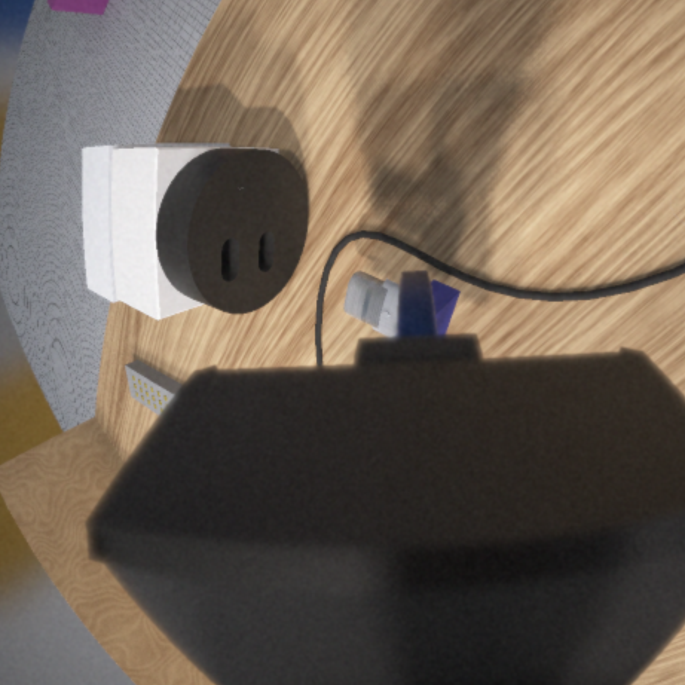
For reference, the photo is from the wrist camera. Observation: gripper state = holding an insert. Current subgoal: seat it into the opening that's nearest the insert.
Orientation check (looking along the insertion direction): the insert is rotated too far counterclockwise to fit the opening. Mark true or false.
True
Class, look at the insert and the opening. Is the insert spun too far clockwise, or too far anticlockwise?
anticlockwise
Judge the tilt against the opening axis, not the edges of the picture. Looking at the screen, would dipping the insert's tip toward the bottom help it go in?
Yes
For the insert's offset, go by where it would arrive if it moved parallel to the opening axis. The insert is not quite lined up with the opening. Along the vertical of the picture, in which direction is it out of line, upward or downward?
Downward
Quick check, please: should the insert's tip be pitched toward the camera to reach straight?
No
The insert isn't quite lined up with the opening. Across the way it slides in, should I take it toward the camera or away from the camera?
away
